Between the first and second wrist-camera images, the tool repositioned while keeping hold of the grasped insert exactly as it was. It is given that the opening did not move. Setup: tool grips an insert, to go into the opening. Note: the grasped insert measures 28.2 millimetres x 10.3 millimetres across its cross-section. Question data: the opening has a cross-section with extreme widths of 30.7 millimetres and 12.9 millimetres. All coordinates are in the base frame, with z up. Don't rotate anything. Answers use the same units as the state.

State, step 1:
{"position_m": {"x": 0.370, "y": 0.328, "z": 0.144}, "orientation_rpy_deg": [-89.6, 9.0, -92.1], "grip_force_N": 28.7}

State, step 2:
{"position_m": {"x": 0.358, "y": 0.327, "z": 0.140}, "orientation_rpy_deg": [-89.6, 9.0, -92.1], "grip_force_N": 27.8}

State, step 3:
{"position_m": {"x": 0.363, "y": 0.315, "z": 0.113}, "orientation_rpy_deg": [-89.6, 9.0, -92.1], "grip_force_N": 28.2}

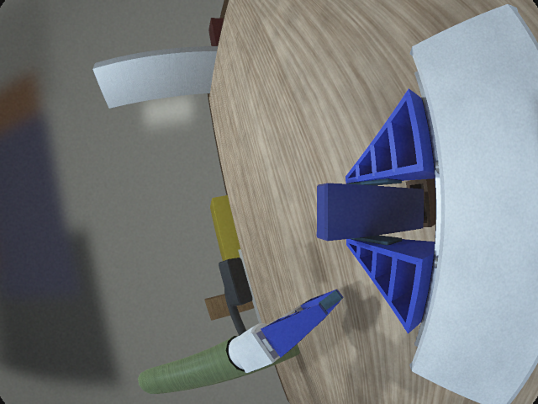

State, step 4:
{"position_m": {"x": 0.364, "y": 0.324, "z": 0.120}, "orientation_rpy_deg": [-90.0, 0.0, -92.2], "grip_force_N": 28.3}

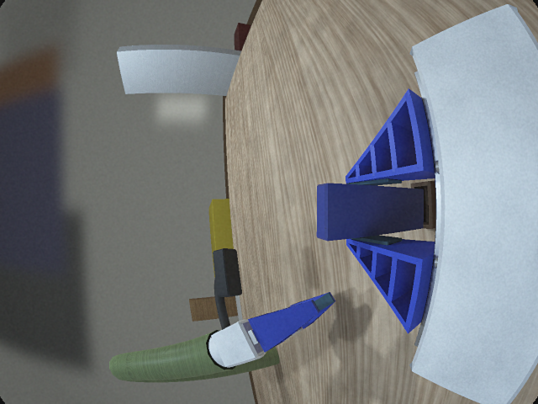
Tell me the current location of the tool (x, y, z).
{"x": 0.364, "y": 0.324, "z": 0.120}
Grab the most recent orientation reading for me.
[-90.0, 0.0, -92.2]
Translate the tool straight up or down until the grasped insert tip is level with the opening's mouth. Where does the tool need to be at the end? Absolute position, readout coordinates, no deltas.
{"x": 0.364, "y": 0.324, "z": 0.105}
